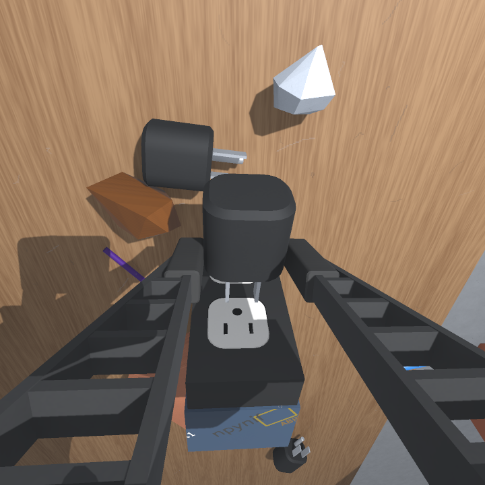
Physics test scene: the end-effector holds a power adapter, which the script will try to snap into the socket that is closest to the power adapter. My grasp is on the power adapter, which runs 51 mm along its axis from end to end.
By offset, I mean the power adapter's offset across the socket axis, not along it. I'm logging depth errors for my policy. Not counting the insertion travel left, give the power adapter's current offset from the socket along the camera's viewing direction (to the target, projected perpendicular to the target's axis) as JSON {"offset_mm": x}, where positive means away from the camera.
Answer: {"offset_mm": -4.0}
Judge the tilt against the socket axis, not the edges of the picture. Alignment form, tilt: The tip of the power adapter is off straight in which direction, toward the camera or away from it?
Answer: The tip is off straight by 6.0° away from the camera.
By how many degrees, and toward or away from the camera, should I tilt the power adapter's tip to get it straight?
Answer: 6.0 degrees, toward the camera.
